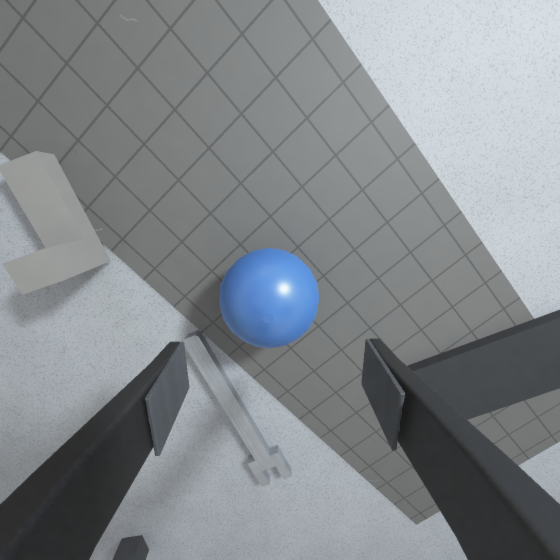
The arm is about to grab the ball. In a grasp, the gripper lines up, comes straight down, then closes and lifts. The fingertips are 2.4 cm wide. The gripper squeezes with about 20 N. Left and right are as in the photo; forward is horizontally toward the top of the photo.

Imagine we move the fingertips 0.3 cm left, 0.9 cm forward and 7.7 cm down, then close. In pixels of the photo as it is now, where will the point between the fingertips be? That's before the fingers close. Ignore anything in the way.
[270, 289]

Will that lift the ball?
Yes

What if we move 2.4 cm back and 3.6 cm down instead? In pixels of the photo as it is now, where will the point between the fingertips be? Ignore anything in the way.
[275, 363]

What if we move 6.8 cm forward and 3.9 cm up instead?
[275, 215]

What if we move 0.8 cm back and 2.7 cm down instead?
[275, 347]
